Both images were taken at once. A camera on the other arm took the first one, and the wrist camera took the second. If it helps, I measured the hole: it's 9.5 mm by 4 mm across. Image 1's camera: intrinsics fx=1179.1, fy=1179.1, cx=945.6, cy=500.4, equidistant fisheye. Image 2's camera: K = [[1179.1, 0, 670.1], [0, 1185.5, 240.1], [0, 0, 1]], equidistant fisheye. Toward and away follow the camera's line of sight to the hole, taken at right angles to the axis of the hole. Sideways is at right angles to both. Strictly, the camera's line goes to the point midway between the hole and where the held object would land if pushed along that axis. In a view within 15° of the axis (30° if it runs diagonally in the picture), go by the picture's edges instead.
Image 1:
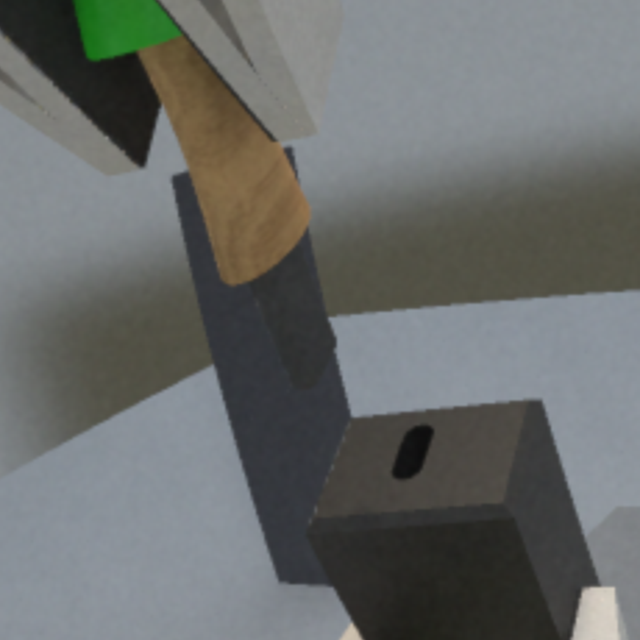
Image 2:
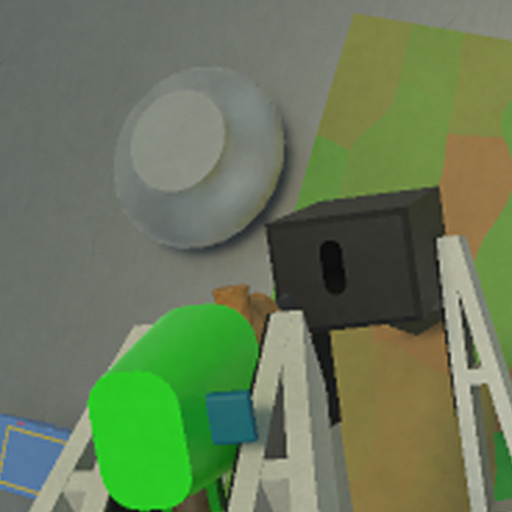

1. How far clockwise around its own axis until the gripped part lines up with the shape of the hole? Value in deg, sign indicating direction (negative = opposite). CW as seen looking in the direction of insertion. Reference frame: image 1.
-1
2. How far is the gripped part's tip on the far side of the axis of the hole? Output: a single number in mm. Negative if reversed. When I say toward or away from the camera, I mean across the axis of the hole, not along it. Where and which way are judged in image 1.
-3
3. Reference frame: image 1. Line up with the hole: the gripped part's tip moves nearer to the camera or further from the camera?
further
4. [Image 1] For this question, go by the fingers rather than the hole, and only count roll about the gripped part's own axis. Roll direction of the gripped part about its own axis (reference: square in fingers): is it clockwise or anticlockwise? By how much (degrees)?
0 degrees
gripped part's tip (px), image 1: [315, 364]
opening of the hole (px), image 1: [412, 451]
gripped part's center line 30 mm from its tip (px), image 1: [217, 107]
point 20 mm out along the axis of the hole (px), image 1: [358, 310]
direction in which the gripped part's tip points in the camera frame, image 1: [0.02, 0.71, 0.70]
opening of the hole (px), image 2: [332, 267]
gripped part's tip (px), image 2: [289, 322]
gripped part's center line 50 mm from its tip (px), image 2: [184, 405]
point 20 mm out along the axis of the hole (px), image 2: [305, 286]
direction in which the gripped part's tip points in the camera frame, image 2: [-0.06, -0.13, 0.99]
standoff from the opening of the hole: 18 mm
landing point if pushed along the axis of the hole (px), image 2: [314, 302]
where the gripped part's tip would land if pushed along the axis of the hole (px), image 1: [368, 488]
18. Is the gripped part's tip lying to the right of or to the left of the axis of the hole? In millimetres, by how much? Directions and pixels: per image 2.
left, 4 mm
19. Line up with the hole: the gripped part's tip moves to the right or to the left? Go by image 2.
right
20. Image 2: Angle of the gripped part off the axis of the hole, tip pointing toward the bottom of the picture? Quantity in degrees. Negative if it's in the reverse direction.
0
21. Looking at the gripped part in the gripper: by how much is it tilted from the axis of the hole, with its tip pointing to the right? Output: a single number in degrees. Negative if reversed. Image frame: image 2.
0
